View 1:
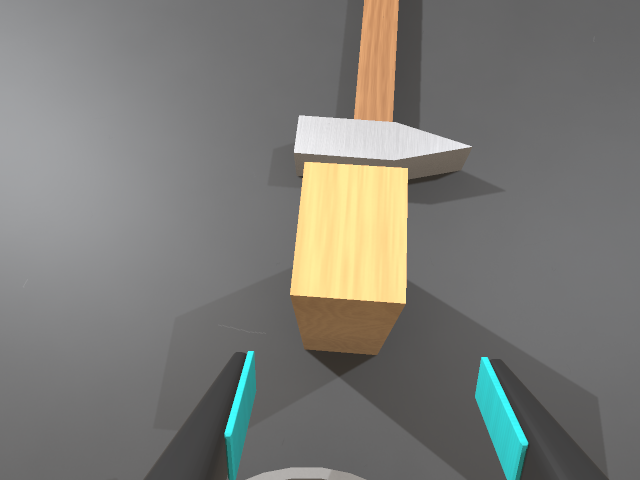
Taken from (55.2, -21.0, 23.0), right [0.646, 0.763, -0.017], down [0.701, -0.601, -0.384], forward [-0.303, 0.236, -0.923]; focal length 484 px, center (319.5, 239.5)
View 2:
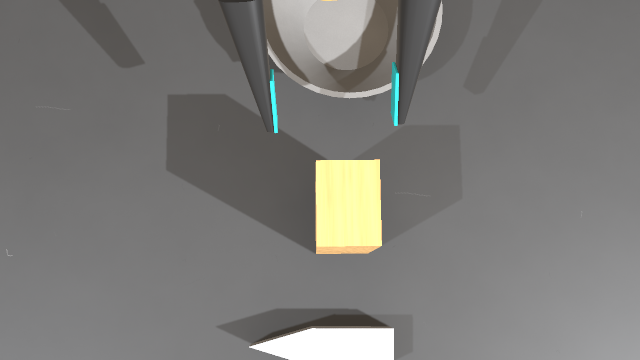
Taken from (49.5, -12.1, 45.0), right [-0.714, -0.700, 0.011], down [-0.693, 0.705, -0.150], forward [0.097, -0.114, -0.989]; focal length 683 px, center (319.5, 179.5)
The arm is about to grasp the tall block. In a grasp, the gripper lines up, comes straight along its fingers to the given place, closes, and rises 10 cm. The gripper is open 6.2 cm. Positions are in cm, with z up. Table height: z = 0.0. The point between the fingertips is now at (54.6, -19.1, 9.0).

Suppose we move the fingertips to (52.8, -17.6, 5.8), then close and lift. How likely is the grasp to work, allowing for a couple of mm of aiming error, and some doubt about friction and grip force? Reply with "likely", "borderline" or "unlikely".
likely
